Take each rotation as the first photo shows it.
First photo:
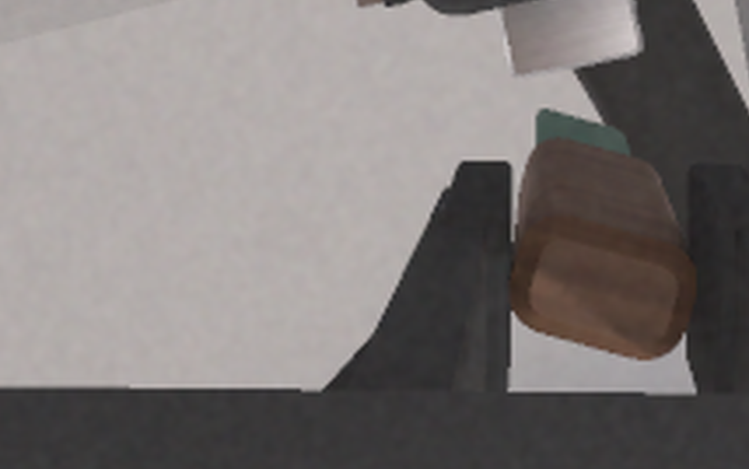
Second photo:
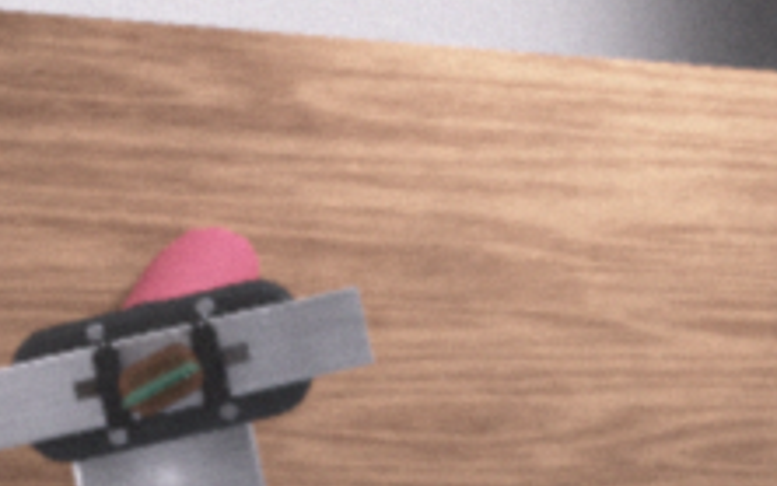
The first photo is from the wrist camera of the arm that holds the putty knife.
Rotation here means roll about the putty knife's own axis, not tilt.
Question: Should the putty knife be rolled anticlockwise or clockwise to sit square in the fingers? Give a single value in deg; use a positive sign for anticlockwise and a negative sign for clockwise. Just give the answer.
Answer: 15
